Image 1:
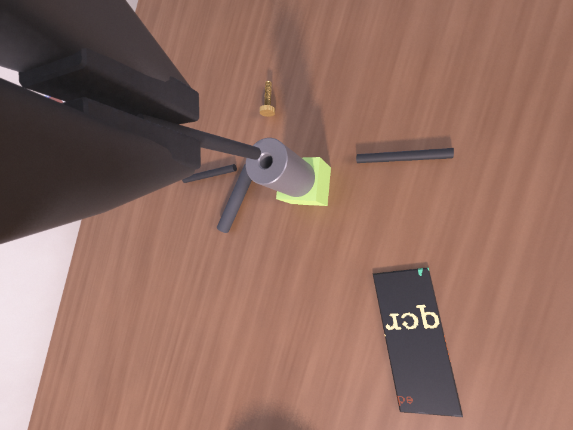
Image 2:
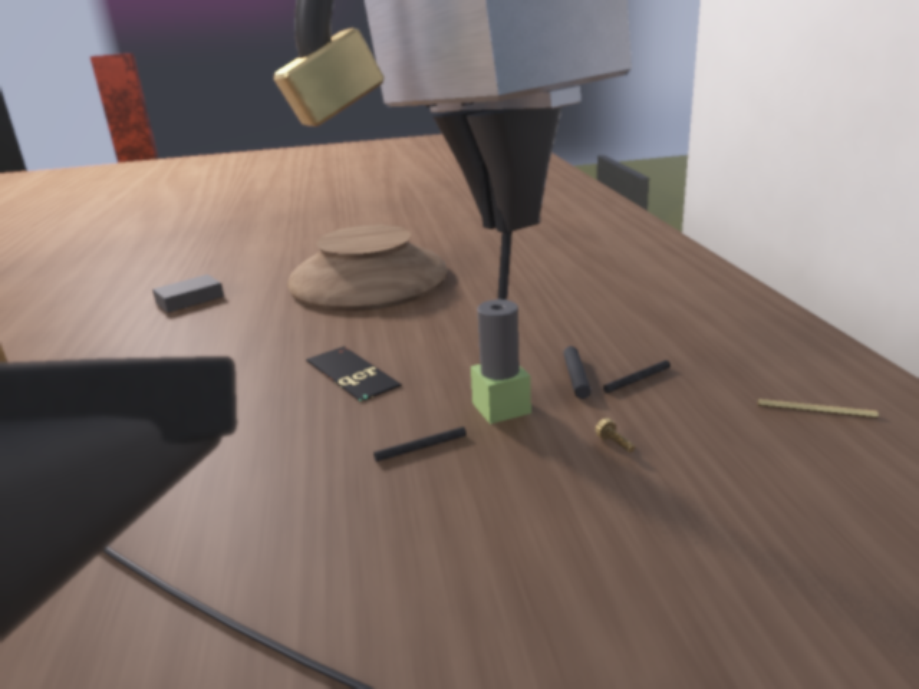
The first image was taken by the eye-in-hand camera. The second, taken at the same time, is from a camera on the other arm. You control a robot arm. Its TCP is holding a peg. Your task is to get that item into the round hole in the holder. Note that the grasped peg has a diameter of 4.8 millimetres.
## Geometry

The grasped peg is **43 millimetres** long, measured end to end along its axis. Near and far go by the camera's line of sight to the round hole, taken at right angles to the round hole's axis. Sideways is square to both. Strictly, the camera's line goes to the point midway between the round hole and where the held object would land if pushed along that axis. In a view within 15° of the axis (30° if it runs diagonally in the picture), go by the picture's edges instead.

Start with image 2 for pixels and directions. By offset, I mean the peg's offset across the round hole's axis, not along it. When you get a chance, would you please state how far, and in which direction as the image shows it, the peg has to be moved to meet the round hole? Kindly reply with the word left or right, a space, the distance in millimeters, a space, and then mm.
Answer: left 2.3 mm
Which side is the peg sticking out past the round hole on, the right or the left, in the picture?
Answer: right
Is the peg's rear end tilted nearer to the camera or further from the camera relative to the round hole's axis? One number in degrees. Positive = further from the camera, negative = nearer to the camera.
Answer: 10
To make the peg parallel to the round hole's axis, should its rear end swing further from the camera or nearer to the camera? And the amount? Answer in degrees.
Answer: 10 deg nearer
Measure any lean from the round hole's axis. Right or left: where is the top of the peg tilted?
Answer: right
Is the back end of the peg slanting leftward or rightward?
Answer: It slants rightward.
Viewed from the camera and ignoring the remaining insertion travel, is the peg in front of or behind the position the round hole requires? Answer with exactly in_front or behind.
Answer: in_front
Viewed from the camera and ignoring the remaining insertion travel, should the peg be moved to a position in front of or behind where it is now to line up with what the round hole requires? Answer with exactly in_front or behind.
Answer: behind
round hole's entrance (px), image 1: [265, 160]
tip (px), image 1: [256, 153]
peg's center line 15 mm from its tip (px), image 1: [226, 145]
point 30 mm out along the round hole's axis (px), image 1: [215, 132]
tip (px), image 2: [502, 298]
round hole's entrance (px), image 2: [497, 306]
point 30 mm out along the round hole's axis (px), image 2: [495, 244]
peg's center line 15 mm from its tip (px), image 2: [504, 266]
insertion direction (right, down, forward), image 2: [0.06, 0.90, 0.43]
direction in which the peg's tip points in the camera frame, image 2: [-0.05, 0.96, 0.27]
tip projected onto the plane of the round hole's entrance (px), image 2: [502, 307]
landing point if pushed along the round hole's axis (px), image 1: [261, 156]
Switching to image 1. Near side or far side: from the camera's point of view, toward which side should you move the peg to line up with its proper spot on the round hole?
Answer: Near side
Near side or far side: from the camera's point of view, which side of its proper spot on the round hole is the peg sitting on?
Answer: Far side
